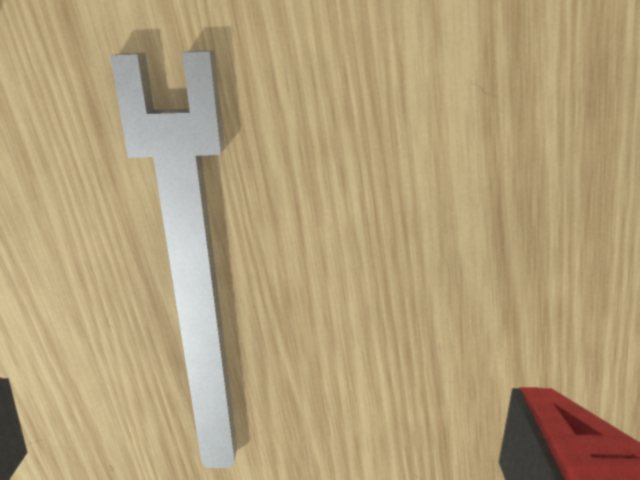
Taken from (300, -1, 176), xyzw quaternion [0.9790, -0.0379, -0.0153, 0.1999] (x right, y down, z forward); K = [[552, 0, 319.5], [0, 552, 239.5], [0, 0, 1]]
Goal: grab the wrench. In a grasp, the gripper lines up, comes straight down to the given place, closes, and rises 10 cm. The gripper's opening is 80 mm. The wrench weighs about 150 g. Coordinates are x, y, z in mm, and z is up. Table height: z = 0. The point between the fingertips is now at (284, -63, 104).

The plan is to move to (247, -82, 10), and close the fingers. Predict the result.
The fingers miss it, and close on air.

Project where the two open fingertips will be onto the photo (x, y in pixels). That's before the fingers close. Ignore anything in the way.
(73, 275) and (308, 279)

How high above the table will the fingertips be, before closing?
10 mm

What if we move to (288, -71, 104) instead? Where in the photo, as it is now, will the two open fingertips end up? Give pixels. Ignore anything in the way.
(56, 447) and (524, 457)

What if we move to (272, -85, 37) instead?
(120, 320) and (392, 325)

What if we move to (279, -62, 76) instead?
(66, 320) and (443, 327)
